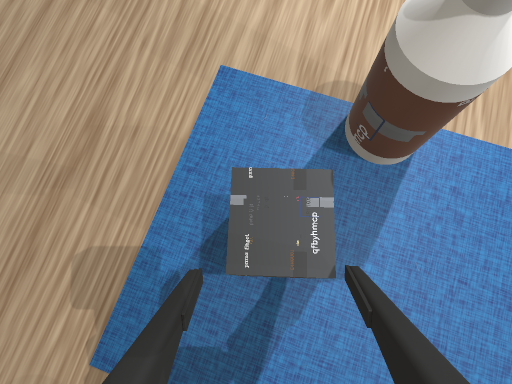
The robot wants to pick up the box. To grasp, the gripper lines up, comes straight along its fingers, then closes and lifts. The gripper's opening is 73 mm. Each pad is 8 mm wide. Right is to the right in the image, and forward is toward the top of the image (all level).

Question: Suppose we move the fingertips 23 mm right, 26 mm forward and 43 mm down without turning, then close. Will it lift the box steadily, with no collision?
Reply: No.
